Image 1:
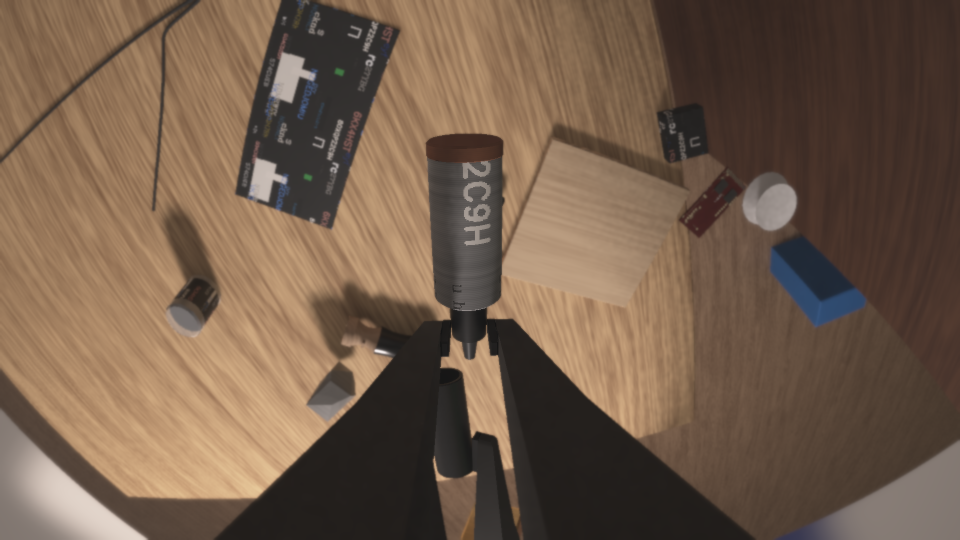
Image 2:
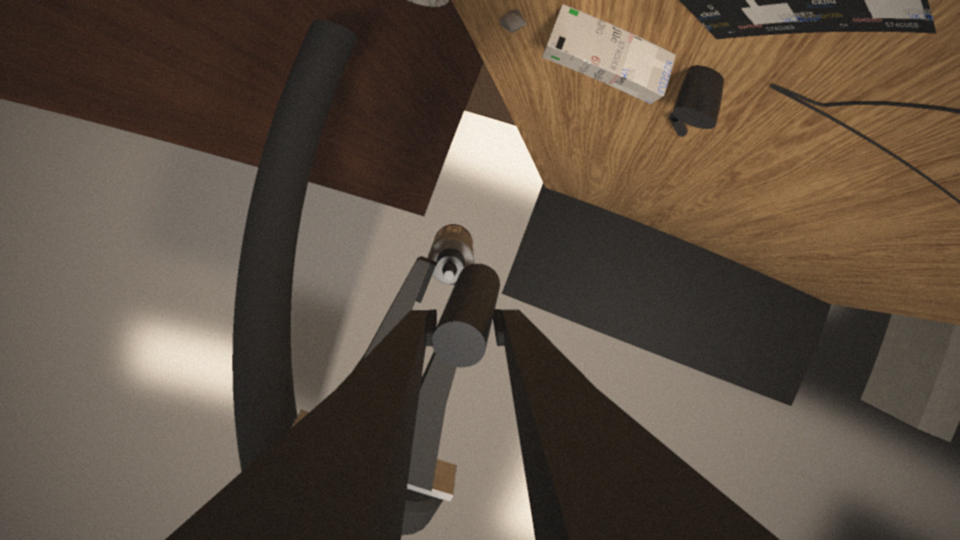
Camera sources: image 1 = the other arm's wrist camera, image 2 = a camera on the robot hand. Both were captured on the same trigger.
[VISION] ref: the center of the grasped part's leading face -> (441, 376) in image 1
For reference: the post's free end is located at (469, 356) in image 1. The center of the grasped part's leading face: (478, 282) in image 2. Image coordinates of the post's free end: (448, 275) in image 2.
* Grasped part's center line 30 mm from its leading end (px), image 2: (463, 328)
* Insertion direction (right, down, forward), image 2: [-0.03, -0.23, 0.97]

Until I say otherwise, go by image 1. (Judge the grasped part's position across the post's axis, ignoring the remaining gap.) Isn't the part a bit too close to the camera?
No

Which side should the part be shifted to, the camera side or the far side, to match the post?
The camera side, 4.5 mm.
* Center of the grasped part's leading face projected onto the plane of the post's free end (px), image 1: (439, 349)
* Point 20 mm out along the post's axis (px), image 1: (471, 402)
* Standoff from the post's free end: 11.2 mm
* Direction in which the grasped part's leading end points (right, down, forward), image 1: [-0.11, -0.97, -0.22]
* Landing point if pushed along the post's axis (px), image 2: (478, 274)
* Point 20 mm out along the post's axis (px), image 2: (446, 290)

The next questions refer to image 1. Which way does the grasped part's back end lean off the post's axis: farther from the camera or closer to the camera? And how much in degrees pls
Closer, 14°

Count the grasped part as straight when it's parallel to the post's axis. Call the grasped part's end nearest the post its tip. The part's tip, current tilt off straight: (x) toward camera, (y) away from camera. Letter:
y

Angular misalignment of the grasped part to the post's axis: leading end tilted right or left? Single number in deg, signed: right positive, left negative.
-4

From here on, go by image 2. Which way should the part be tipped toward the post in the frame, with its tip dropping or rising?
dropping

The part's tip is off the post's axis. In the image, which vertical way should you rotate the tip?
Down
